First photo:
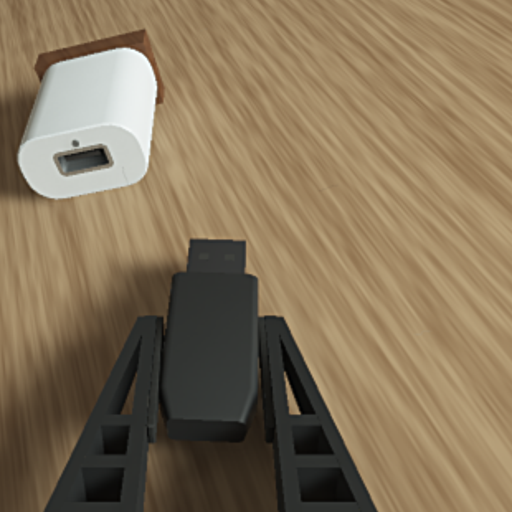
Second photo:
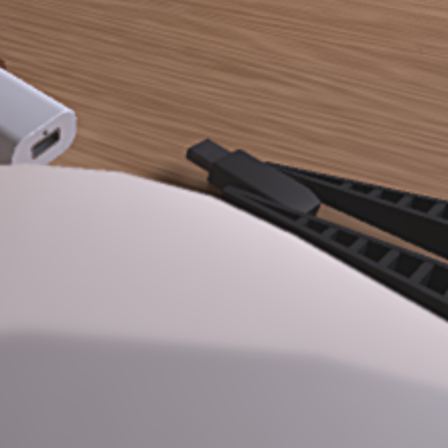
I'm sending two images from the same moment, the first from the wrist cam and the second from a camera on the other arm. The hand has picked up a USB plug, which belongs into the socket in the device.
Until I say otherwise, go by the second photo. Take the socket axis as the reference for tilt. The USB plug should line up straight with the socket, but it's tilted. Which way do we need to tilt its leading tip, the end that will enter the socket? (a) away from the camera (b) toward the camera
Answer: b

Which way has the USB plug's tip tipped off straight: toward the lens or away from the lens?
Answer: Away from the lens, by 1.7°.

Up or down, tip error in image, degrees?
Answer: Up 2.0°

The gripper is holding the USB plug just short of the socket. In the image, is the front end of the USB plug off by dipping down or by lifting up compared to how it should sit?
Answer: up

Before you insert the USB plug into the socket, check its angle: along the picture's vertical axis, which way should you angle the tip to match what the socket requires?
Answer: Down

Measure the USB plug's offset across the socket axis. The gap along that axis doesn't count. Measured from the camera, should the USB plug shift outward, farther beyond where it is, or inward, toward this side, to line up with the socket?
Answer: Inward

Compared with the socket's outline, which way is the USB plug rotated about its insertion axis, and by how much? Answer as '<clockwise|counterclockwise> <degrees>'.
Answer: clockwise 13.8

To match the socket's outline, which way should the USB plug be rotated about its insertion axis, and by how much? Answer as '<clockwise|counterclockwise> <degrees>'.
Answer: counterclockwise 13.8

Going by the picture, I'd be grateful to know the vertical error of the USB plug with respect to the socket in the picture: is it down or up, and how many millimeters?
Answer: Up, 26.8 mm

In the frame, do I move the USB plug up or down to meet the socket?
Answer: down
